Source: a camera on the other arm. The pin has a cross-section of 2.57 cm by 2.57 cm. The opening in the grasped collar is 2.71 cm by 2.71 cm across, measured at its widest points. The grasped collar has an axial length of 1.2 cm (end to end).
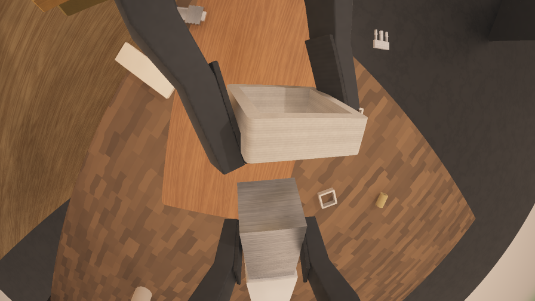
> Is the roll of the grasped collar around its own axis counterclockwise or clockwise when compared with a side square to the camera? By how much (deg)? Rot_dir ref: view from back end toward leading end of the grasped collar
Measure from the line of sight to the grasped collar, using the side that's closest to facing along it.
24.6° counterclockwise

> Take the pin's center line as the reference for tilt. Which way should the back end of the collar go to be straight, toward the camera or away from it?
Toward the camera, by 13.5°.

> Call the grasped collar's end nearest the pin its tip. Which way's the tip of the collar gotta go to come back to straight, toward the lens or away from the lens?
Away

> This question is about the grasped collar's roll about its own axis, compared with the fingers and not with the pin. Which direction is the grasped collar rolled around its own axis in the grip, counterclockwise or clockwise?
clockwise

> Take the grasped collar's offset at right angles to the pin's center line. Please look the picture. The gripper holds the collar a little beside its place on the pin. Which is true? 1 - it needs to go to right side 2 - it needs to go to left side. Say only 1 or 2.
2

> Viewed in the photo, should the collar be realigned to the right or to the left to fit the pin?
Left

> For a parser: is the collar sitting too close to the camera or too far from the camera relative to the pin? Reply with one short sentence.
It is too far from the camera.

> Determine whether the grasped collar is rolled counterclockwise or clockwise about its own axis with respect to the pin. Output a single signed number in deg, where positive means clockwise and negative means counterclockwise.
-10.1

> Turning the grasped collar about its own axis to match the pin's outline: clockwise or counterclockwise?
clockwise

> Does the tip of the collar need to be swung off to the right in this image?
Yes.

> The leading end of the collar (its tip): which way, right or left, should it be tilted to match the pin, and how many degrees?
Right, 4.9°

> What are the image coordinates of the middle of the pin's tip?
(269, 203)

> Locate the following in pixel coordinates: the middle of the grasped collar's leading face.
(286, 132)

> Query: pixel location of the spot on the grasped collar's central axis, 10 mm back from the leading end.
(290, 103)

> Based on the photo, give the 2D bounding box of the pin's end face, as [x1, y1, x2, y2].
[237, 177, 307, 233]

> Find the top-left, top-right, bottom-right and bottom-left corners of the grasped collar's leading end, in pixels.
(224, 115), (309, 114), (360, 155), (245, 164)

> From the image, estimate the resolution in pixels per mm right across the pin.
2.5

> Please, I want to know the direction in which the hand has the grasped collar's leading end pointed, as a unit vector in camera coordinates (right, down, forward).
[-0.10, 0.88, 0.46]

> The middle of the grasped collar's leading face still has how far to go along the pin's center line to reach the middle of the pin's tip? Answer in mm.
32.8 mm

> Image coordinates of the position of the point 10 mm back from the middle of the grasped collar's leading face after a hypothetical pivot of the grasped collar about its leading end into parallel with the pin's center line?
(287, 106)

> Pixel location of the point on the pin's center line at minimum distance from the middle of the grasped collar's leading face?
(270, 139)

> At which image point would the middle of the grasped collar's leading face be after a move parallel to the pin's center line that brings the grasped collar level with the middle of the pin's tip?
(282, 196)
